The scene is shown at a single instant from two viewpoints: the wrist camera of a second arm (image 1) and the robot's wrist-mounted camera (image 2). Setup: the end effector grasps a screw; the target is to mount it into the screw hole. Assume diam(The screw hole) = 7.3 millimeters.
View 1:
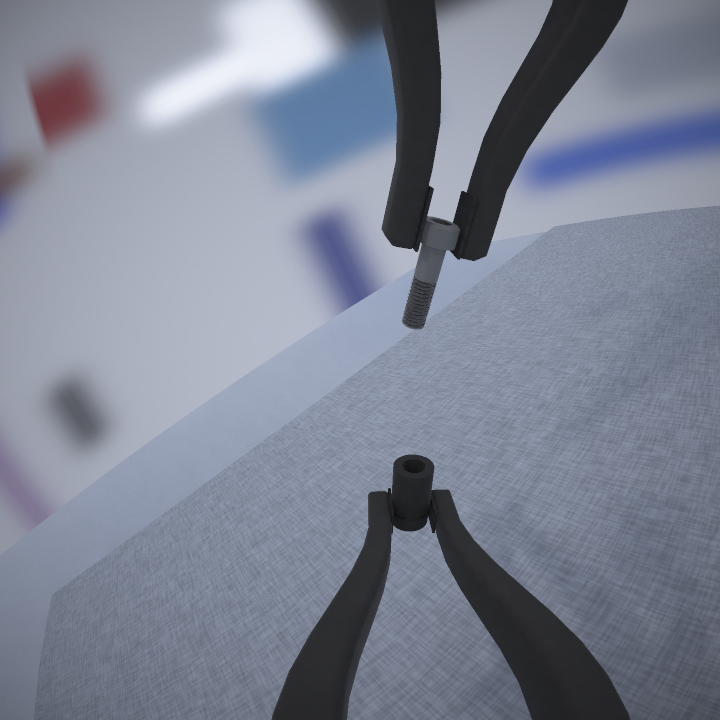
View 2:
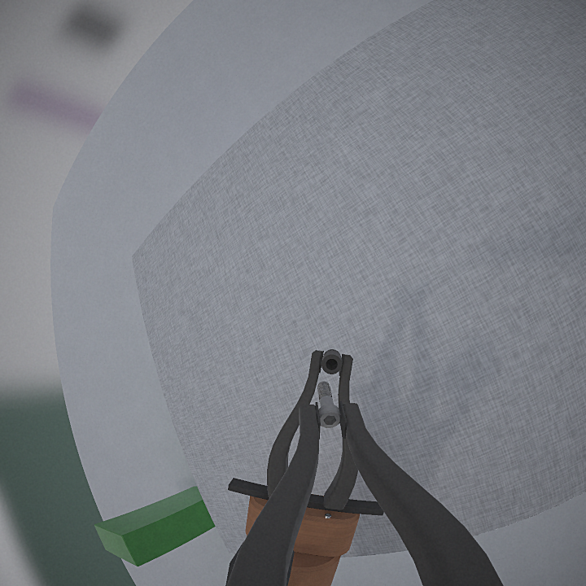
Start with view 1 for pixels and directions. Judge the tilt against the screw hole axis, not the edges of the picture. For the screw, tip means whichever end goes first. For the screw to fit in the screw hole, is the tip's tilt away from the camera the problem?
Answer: Yes

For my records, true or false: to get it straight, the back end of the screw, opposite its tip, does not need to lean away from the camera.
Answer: False

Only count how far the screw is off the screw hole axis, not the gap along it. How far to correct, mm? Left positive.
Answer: -2.7 mm

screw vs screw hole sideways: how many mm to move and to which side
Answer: 2.7 mm, right

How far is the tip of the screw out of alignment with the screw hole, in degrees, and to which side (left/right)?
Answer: 12 degrees, left

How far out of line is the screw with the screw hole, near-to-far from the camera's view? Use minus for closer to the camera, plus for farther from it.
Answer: -2.8 mm

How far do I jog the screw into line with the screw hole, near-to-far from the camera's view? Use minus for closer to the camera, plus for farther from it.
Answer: +2.8 mm

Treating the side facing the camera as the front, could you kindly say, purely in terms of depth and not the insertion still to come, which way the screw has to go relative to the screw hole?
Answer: Toward the back
